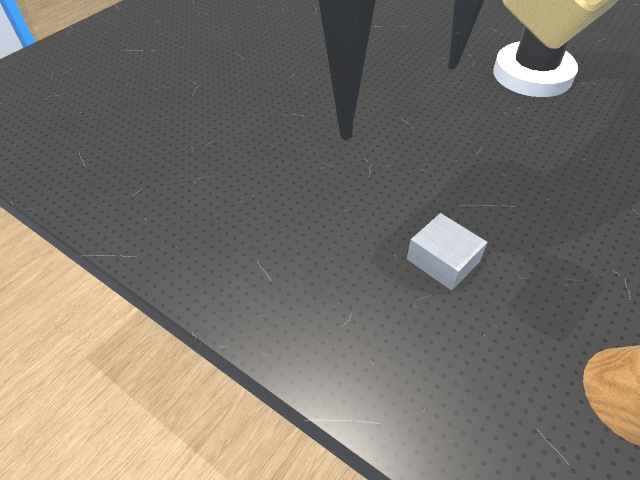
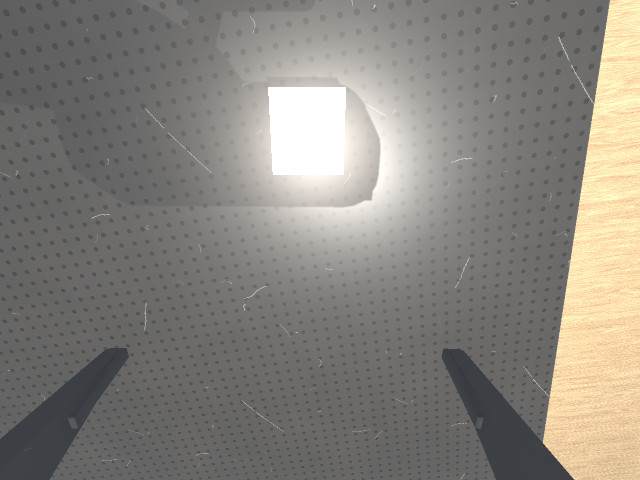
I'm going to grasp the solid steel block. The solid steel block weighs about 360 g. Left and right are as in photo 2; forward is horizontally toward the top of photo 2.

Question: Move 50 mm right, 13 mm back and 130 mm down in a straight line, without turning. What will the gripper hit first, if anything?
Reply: The table
